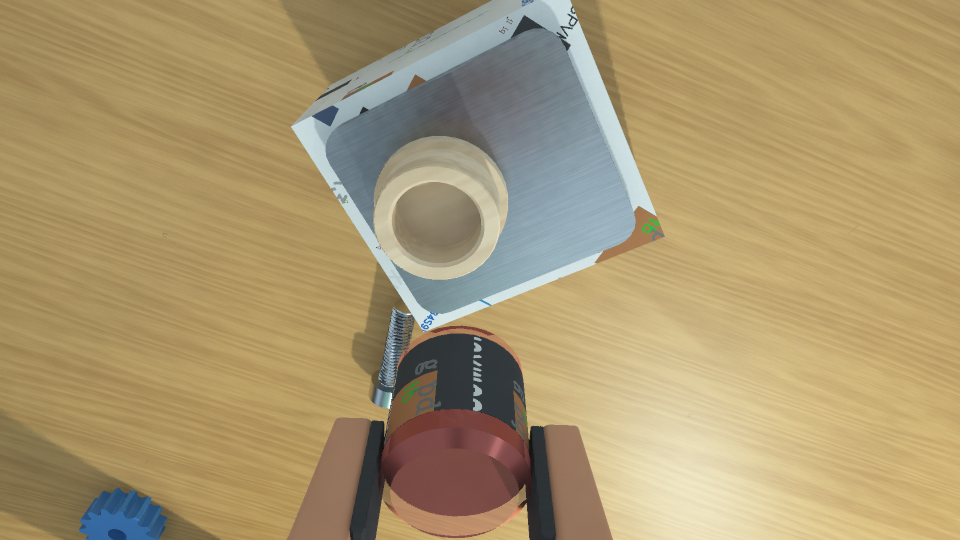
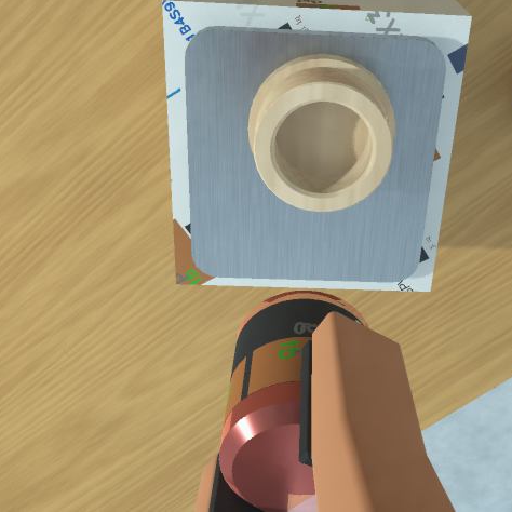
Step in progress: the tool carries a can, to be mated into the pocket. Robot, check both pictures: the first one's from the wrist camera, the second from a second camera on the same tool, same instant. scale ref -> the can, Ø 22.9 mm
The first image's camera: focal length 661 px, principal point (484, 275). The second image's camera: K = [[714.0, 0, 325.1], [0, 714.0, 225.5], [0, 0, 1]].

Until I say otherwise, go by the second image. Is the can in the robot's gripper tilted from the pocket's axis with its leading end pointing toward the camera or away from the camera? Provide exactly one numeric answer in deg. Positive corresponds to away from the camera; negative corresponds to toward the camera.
-2

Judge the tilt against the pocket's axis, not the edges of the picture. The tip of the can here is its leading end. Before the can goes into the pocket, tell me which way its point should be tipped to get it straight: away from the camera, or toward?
Away

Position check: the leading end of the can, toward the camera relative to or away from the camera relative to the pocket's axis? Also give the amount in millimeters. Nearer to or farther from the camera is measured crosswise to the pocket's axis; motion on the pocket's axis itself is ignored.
9.2 mm away

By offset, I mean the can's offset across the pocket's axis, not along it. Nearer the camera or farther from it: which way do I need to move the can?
Nearer the camera.

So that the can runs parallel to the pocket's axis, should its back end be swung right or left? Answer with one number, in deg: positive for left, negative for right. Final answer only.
-2

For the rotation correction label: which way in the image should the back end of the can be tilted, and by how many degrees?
Right, 2°

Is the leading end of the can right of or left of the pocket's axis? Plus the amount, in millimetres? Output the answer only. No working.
5.4 mm left
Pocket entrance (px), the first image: (436, 225)
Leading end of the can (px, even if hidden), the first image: (459, 370)
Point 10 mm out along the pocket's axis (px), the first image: (432, 242)
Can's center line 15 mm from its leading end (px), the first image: (457, 428)
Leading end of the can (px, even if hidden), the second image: (305, 337)
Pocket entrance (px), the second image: (323, 150)
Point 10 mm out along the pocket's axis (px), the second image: (324, 166)
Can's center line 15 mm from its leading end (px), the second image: (303, 400)
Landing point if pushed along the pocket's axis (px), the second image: (303, 185)
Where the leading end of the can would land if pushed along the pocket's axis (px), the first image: (476, 225)
